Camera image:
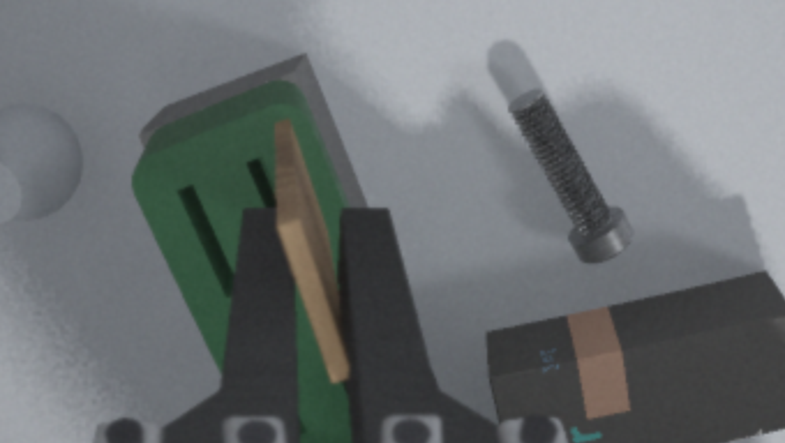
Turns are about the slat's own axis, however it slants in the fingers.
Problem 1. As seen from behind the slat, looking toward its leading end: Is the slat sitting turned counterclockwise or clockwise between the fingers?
Counterclockwise
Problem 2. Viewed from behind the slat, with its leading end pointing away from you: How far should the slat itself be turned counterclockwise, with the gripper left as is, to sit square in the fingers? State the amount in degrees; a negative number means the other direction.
-19
